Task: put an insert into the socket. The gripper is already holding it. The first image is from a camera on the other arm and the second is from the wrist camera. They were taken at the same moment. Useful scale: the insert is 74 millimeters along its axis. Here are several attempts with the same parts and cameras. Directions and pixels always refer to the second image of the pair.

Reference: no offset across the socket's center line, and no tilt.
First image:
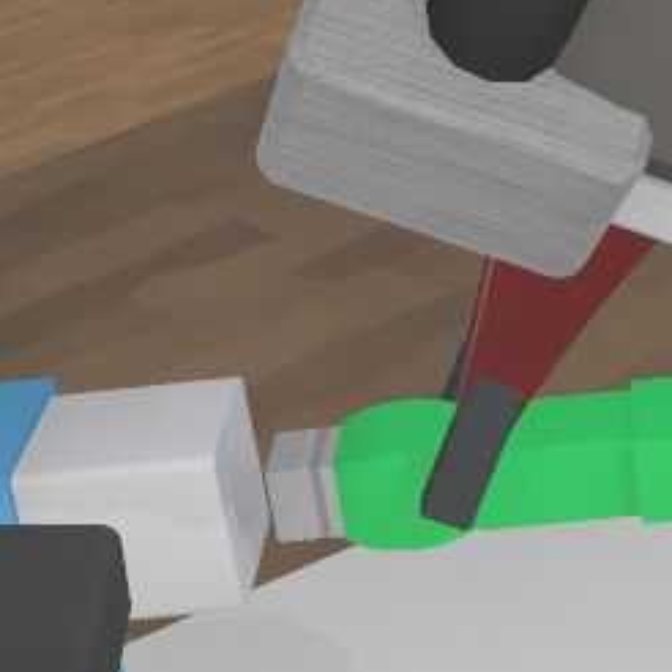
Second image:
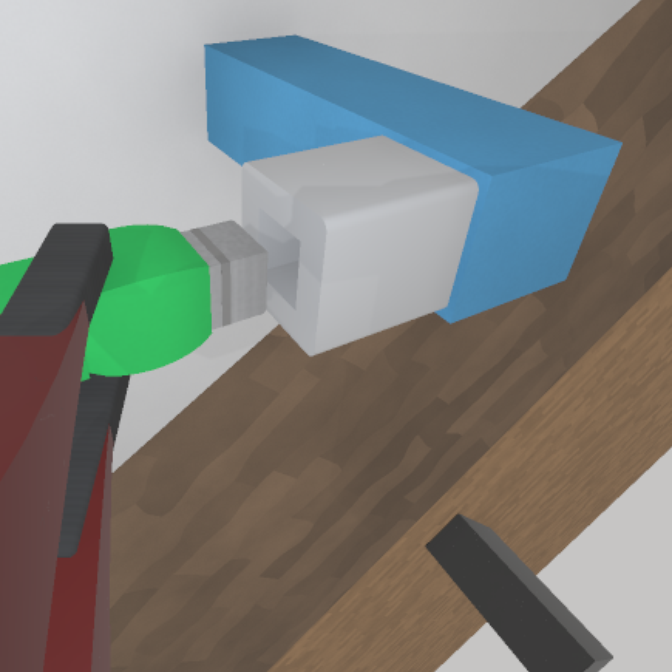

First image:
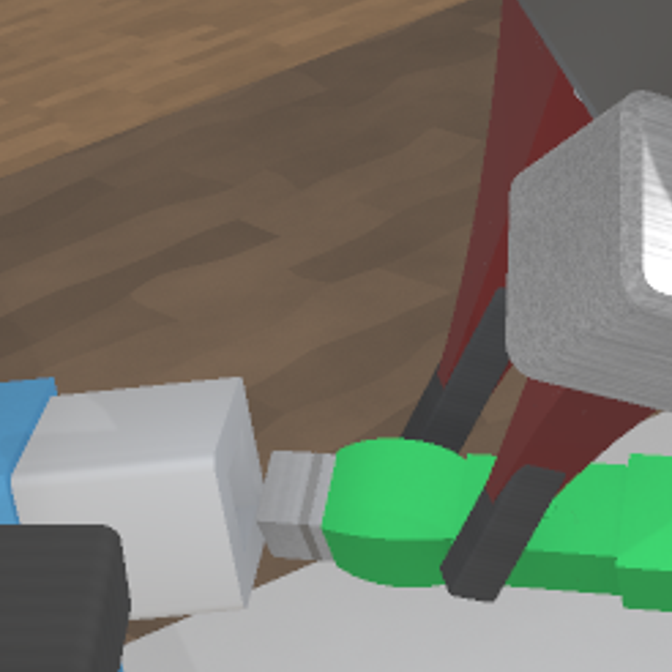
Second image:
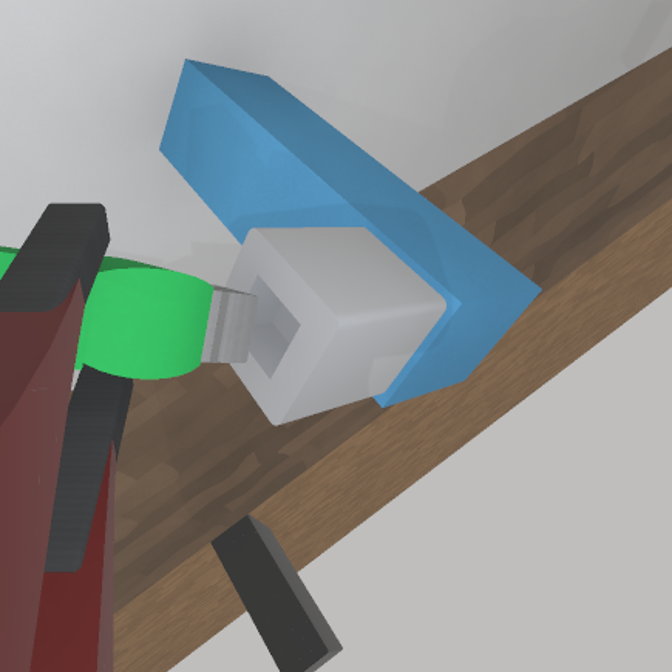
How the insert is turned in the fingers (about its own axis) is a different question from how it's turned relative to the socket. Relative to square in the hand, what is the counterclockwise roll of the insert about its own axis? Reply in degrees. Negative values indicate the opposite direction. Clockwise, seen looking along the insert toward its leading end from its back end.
21

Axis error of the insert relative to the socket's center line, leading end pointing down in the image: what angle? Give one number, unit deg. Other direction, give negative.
10

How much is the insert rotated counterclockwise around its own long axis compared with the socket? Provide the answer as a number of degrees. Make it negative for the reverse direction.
31

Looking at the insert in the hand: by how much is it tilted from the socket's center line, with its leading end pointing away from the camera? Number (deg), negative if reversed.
2
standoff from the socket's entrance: 3.0 mm

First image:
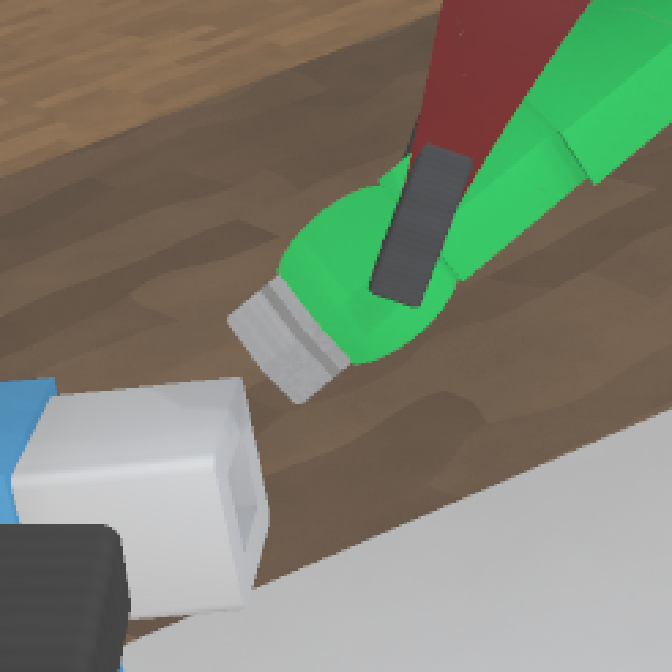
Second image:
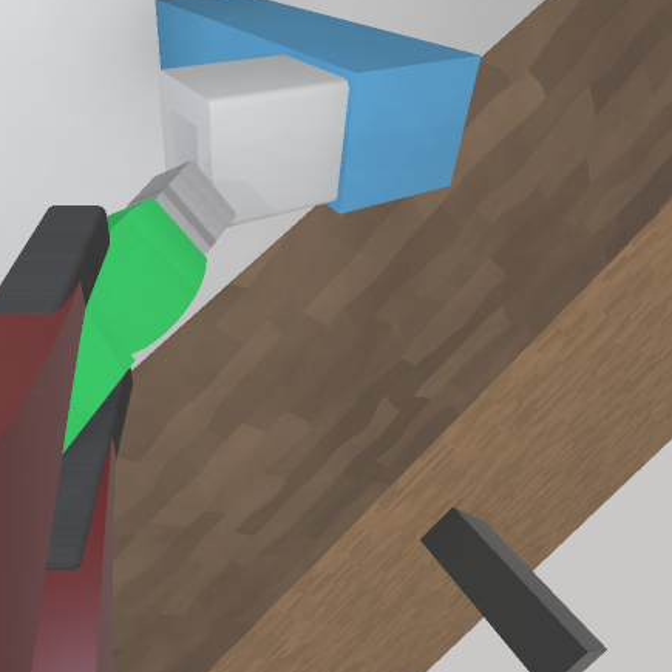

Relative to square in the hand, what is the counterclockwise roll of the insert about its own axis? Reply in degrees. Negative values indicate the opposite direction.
32

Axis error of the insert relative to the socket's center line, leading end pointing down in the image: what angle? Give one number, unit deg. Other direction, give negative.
-30

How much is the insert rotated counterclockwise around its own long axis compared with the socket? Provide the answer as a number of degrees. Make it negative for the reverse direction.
27

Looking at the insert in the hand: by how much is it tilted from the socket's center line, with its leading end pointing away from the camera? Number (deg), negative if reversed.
19
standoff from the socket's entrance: 6.1 mm

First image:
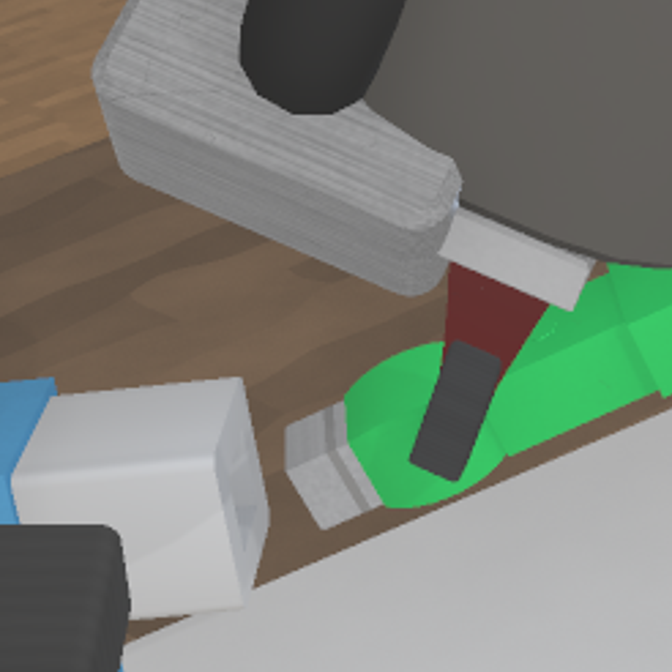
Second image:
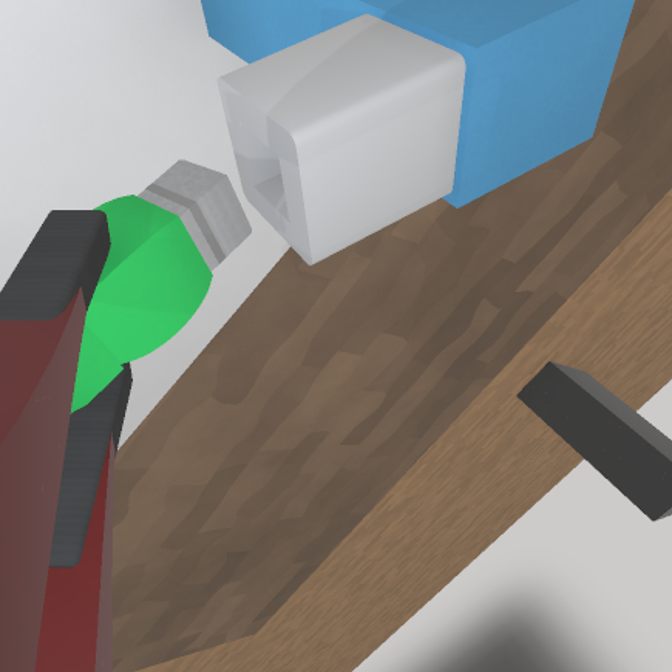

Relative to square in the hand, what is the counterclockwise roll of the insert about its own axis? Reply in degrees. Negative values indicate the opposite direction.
5

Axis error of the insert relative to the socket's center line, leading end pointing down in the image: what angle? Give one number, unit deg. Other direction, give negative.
-15

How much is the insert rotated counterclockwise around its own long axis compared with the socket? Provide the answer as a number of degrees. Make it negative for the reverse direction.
6

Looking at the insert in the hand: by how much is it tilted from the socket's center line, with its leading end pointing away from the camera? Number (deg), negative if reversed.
10
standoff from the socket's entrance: 8.8 mm

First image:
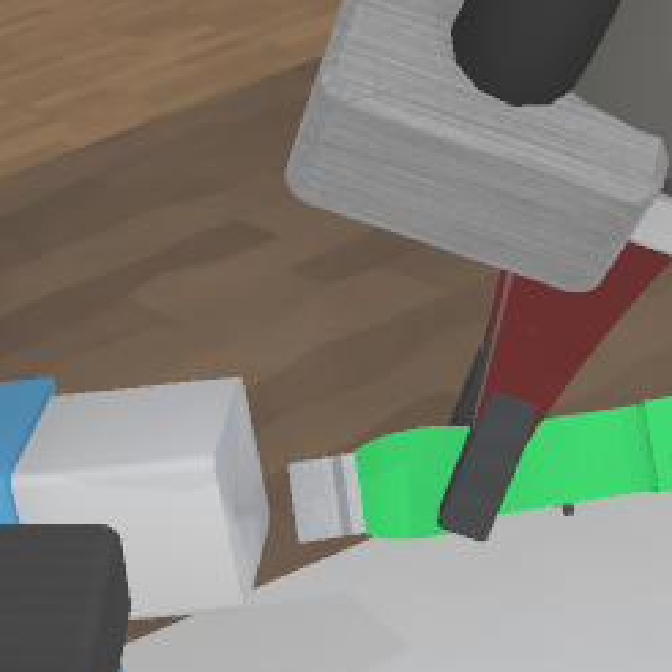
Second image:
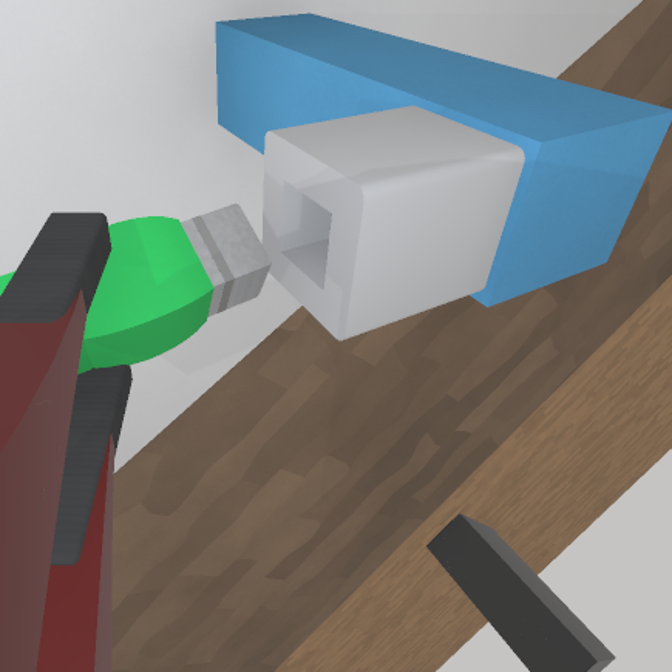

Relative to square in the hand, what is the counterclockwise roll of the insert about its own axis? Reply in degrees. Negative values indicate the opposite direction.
-30

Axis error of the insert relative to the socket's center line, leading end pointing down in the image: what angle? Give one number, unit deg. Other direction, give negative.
-5

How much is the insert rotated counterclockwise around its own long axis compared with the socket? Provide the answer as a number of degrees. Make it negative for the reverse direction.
-30

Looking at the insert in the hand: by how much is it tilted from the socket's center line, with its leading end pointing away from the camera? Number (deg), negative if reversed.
-4
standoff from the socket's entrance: 6.2 mm
